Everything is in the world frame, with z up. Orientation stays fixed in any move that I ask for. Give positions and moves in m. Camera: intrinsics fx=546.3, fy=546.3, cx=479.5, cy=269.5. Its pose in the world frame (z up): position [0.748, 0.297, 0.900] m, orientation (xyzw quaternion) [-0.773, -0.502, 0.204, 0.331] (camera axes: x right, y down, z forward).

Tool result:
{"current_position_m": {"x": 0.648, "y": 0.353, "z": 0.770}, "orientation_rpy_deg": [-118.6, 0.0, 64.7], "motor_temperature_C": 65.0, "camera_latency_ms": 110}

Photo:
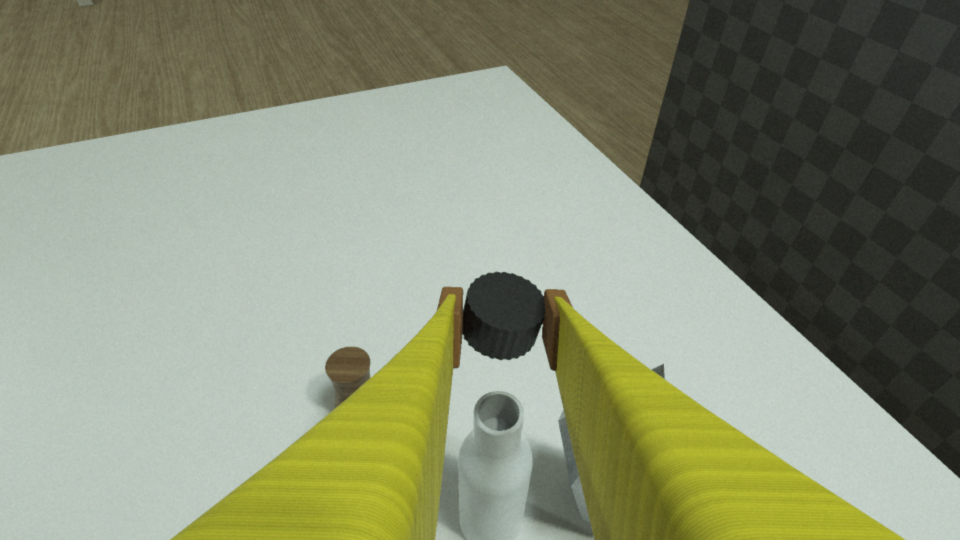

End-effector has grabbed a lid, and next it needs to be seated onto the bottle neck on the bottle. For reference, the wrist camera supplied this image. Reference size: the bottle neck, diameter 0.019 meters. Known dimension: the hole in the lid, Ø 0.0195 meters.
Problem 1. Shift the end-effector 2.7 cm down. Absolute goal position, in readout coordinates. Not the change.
{"x": 0.648, "y": 0.353, "z": 0.743}
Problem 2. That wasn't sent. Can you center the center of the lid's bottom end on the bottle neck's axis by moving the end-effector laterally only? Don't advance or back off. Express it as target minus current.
{"x": 0.004, "y": 0.000, "z": 0.000}
